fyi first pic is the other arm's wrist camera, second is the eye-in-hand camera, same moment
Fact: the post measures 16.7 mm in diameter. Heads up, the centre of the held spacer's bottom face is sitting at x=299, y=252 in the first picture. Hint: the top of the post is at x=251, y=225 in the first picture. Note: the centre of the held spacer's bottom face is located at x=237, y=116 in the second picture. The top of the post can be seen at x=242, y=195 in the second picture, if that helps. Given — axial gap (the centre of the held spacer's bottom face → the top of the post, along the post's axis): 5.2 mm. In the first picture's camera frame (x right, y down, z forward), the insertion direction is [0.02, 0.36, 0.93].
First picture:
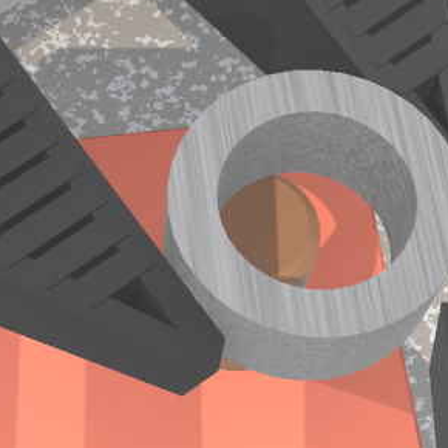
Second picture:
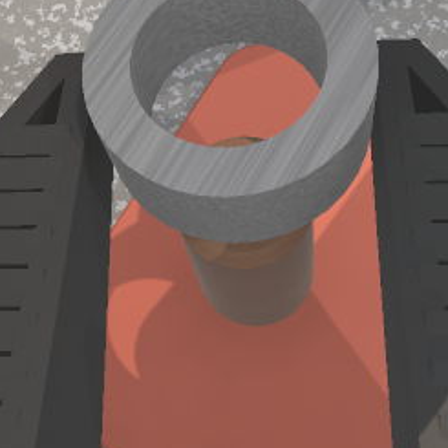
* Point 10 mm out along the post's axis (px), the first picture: x=259, y=185
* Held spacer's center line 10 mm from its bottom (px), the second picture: x=229, y=73
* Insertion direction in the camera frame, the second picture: [0.13, 0.51, 0.85]
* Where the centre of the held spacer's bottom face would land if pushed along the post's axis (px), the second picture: x=240, y=136
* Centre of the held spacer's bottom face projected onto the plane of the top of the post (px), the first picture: x=293, y=271
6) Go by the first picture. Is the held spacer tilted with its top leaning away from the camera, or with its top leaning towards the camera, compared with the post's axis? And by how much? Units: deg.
0 degrees
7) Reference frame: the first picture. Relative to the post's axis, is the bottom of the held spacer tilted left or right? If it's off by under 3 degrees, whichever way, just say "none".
none
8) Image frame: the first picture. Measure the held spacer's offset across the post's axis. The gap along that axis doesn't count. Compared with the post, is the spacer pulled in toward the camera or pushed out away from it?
Pulled in
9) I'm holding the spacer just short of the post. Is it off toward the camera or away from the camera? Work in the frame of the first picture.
It's off toward the camera.
